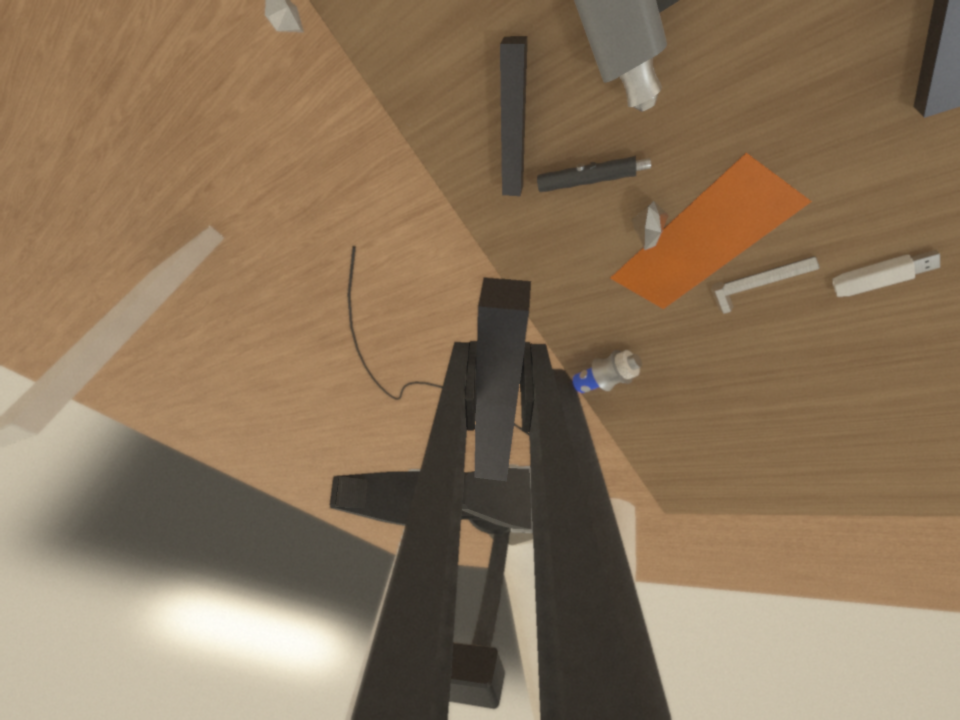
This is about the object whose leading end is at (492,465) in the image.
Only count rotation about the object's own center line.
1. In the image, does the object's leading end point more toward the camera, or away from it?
Away
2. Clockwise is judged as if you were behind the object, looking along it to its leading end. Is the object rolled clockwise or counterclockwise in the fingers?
Clockwise
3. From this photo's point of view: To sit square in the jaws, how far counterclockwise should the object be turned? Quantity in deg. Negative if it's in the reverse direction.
5
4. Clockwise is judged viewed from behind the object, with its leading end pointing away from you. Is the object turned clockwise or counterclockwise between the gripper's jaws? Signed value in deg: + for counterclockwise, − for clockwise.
-5
